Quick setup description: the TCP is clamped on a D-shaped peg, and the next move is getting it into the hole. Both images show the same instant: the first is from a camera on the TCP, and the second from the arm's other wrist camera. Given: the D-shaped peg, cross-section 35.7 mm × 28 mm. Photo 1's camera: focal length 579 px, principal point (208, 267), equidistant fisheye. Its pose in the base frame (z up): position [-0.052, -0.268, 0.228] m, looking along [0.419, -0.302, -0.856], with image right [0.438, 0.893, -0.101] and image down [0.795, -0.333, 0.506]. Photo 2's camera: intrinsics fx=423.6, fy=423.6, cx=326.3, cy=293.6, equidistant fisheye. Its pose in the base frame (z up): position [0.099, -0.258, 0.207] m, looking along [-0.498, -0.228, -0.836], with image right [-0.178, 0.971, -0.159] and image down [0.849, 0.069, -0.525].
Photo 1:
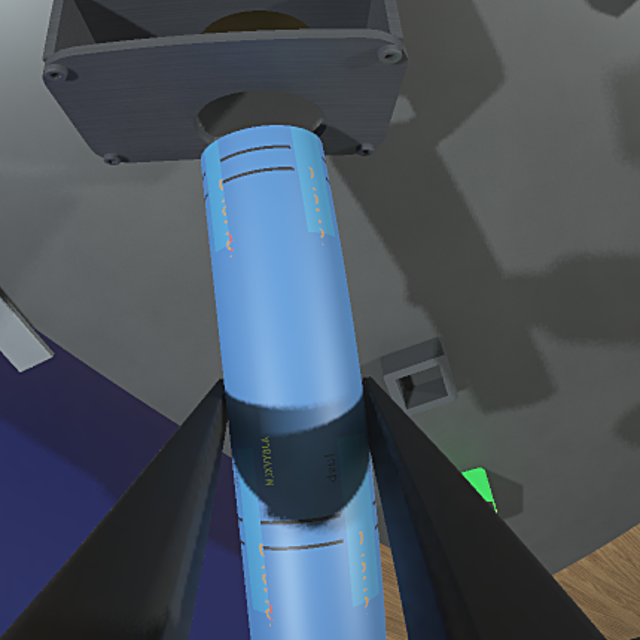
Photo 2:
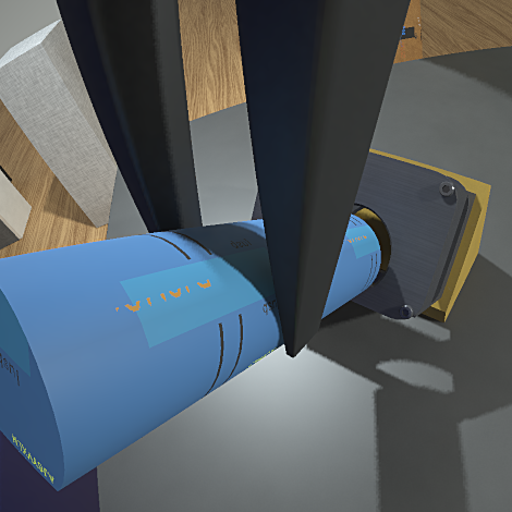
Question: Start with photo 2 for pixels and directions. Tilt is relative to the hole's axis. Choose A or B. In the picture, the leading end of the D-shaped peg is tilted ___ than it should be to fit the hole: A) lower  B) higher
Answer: B
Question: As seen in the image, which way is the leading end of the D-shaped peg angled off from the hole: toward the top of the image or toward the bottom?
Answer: top
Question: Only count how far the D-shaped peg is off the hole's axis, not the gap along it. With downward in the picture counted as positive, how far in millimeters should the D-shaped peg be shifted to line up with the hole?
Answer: -2 mm
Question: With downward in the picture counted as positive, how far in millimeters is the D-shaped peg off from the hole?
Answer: +2 mm
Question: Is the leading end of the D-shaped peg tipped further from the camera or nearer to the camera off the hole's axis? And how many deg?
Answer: further, 6 degrees
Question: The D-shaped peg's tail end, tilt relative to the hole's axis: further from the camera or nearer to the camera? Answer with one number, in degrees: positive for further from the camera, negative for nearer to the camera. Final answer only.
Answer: -6
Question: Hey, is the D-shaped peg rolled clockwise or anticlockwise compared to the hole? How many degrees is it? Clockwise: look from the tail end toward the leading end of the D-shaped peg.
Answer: 0 degrees
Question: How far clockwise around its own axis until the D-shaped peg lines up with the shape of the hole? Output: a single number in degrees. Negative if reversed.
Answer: 0
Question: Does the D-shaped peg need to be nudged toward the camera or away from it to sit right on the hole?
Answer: Toward it
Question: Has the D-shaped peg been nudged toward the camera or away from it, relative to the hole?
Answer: Away from it
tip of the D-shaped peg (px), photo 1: (261, 155)
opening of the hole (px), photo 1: (260, 125)
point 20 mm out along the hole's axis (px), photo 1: (261, 188)
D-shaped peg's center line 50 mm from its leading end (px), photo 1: (285, 326)
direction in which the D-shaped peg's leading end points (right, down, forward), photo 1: [-0.10, -0.96, 0.27]
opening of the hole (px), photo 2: (349, 248)
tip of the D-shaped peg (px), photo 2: (339, 255)
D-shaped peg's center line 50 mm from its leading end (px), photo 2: (280, 276)
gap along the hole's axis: 9 mm
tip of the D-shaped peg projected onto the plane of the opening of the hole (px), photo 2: (348, 253)
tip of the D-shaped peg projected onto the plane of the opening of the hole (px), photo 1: (261, 129)
